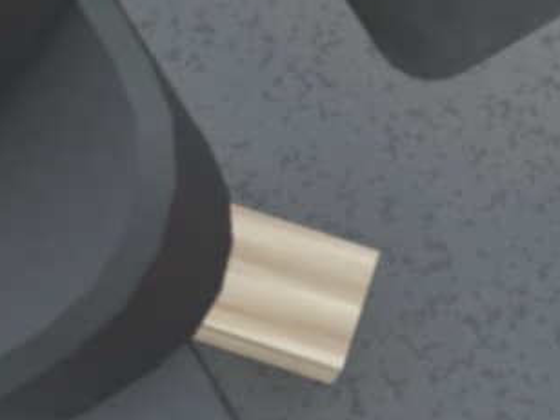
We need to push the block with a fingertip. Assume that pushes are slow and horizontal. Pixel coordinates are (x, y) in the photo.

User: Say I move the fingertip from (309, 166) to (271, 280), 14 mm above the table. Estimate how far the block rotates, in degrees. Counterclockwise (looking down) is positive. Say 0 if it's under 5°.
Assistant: 0
